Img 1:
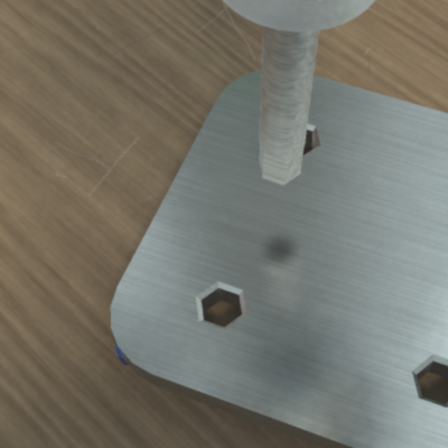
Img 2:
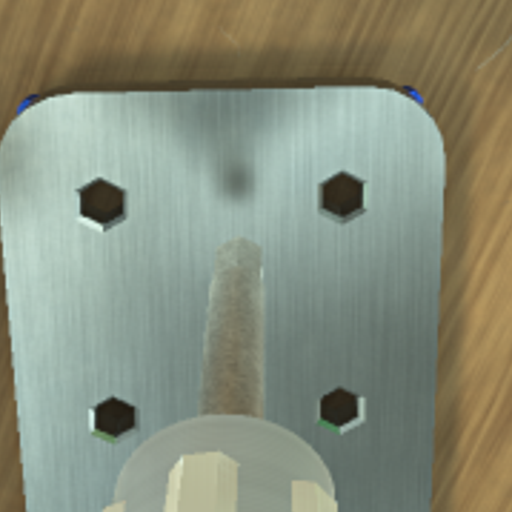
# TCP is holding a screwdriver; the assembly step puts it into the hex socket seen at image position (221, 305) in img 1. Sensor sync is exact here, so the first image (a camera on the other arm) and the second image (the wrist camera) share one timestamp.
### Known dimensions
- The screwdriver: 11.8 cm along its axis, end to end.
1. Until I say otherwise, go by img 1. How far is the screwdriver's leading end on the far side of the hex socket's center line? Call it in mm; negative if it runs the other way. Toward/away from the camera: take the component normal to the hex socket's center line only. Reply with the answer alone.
20.8

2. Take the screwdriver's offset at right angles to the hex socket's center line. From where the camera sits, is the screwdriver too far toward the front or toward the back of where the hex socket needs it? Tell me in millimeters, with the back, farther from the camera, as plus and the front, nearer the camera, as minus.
+20.8 mm
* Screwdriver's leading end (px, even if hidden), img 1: [279, 167]
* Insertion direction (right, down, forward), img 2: [-0.06, -0.25, 0.97]

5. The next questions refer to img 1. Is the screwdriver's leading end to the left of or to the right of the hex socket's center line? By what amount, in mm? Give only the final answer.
Right, 13.1 mm

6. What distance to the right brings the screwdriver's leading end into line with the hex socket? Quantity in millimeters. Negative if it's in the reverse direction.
-13.1
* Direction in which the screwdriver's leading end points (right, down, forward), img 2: [-0.02, -0.32, 0.95]

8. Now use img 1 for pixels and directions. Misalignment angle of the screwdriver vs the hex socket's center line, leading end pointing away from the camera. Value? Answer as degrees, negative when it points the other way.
4

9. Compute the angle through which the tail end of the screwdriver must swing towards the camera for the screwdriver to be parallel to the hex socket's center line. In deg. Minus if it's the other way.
-4

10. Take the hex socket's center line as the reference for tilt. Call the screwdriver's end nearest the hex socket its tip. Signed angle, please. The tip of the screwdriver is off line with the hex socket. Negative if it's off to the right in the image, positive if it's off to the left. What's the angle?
2°

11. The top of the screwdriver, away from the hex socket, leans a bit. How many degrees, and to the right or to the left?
2° to the right
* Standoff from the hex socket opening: 15.6 mm
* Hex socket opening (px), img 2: [100, 205]
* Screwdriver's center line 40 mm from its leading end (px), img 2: [229, 425]
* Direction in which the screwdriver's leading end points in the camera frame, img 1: [-0.04, 0.41, 0.91]
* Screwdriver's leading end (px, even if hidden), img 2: [239, 256]

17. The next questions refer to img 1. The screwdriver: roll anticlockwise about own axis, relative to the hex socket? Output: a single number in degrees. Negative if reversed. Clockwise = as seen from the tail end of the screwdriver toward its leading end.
0
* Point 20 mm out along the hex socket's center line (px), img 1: [213, 255]
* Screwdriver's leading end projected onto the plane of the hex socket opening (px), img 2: [237, 216]
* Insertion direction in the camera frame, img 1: [0.00, 0.47, 0.88]
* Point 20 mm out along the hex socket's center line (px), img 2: [84, 256]
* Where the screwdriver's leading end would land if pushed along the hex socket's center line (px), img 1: [279, 211]
